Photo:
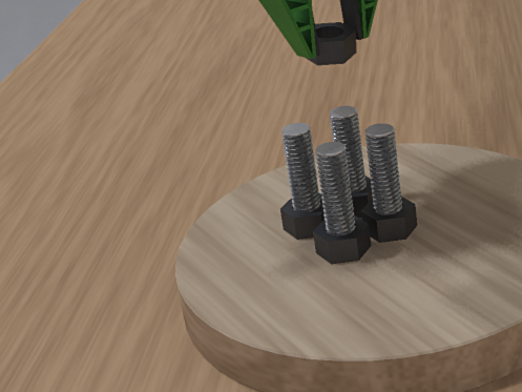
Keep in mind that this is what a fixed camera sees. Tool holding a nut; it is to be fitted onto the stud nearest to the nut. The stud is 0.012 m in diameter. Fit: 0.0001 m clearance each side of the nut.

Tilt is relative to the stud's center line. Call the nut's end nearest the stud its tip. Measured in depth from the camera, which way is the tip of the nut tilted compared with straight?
Away from the camera

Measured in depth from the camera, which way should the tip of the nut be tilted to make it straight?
Toward the camera

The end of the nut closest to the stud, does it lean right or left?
It leans left.

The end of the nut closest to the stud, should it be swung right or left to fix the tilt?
It should be swung right.

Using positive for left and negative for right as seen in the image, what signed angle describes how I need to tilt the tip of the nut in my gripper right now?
-3°

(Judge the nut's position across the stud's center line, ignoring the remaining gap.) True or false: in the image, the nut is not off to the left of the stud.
False

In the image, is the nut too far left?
Yes

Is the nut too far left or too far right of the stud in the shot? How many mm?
Left, 2.7 mm

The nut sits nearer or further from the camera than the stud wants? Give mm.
Further, 3.1 mm.
